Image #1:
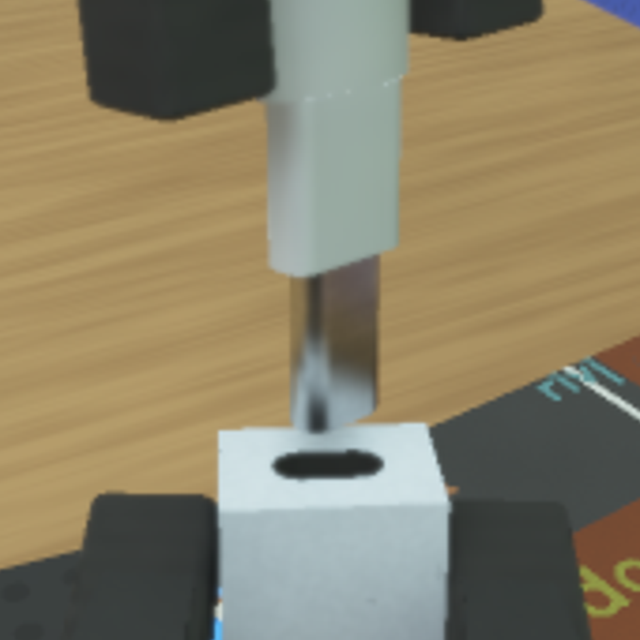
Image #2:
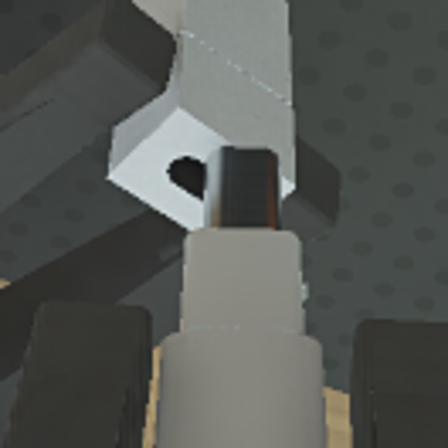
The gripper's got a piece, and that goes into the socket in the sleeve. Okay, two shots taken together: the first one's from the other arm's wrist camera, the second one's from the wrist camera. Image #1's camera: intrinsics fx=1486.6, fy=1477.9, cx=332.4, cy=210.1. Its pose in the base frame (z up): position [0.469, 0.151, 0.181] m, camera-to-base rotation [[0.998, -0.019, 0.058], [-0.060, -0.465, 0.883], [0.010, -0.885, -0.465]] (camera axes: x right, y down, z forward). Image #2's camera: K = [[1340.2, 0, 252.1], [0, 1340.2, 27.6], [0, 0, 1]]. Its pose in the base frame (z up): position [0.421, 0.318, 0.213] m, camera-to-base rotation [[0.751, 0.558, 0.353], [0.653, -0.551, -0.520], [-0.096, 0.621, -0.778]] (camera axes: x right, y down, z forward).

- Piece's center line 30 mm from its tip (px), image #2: (241, 388)
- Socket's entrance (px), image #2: (201, 182)
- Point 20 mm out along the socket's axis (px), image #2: (195, 322)
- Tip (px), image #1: (334, 415)
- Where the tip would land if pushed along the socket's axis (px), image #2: (243, 154)
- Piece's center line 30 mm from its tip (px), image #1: (334, 15)
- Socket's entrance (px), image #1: (328, 464)
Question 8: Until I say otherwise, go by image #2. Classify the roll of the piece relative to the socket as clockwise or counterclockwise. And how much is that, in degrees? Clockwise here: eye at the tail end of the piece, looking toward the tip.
Counterclockwise, 38°
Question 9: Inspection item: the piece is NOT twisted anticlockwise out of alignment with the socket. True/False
False
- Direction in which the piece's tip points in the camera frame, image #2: [0.00, -0.53, 0.85]
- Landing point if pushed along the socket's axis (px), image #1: (334, 428)
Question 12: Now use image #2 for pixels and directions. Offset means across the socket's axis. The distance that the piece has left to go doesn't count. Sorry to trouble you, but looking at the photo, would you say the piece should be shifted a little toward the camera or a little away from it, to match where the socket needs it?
away
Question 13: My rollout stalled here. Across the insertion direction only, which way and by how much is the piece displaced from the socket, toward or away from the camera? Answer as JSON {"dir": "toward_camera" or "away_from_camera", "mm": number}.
{"dir": "toward_camera", "mm": 3.7}
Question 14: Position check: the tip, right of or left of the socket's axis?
Right
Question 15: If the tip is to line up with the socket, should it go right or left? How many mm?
Left, 4.1 mm
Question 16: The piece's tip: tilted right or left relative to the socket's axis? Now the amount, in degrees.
0°
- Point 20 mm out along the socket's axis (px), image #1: (328, 197)
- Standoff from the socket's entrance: 1.1 mm
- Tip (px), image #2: (243, 160)
